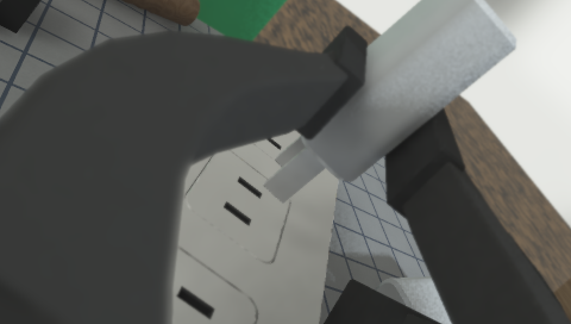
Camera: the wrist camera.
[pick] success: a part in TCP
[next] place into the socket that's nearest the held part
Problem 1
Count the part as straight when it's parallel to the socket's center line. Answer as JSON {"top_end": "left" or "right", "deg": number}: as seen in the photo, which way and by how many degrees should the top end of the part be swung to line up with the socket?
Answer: {"top_end": "left", "deg": 6}

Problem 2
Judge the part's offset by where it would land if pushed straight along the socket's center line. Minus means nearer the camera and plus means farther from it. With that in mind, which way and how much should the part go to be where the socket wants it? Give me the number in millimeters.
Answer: +3.0 mm

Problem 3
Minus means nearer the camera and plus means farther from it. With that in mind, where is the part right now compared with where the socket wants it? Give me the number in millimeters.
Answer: -3.0 mm

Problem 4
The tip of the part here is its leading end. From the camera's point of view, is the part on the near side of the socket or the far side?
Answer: The near side.

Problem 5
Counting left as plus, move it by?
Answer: 2.8 mm

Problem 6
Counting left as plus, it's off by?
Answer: -2.8 mm

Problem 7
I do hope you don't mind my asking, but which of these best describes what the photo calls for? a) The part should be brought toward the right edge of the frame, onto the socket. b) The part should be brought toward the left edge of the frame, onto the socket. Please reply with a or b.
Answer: b
